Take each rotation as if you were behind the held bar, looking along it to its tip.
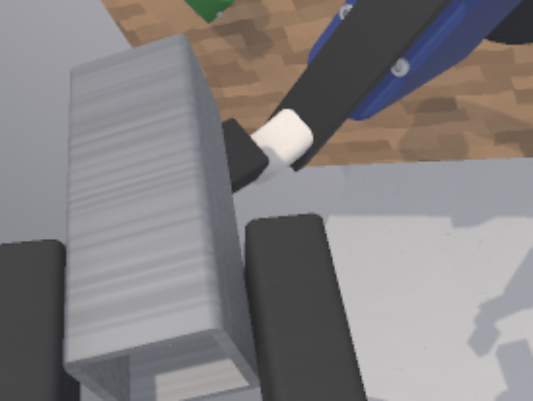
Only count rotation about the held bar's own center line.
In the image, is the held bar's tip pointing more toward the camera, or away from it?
away
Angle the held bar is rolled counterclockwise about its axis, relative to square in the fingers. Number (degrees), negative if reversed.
16
